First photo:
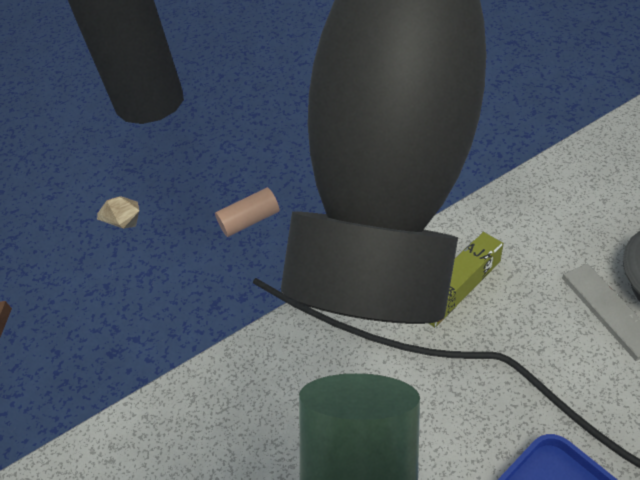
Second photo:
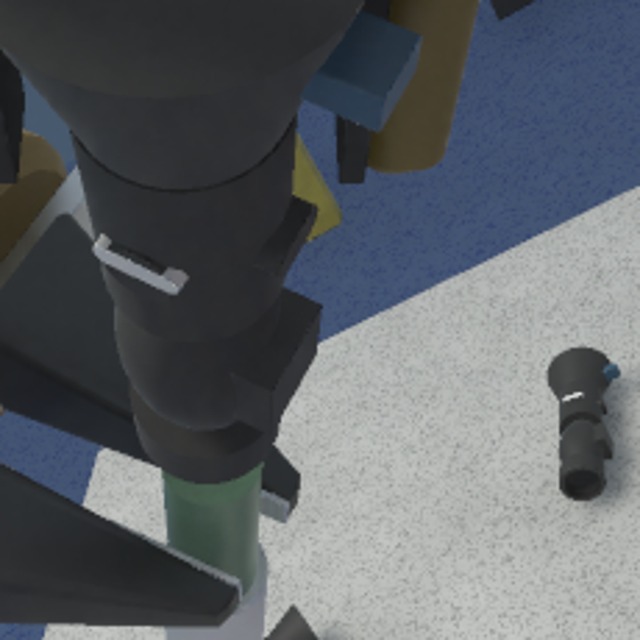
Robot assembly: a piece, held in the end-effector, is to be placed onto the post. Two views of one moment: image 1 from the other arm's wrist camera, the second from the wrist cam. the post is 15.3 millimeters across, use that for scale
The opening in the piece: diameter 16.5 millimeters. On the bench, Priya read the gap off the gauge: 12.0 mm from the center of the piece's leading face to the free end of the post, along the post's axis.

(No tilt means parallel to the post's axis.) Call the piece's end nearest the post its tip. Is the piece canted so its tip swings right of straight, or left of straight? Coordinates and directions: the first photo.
Left
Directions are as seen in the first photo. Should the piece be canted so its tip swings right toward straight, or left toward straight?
Right
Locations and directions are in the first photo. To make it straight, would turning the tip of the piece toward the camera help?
No
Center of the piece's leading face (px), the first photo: (361, 303)
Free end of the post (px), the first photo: (359, 394)
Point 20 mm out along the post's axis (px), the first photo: (360, 238)
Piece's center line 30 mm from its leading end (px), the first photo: (400, 58)
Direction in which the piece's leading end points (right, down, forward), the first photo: [-0.15, 0.98, 0.09]
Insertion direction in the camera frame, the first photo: [0.00, 0.99, 0.14]
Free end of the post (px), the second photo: (211, 461)
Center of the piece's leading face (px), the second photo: (208, 417)
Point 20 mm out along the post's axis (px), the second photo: (210, 384)
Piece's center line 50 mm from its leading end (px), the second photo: (191, 215)
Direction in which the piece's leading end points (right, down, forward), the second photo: [0.02, 0.28, 0.96]
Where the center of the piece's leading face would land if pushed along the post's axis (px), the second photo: (209, 461)
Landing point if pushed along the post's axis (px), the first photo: (361, 395)
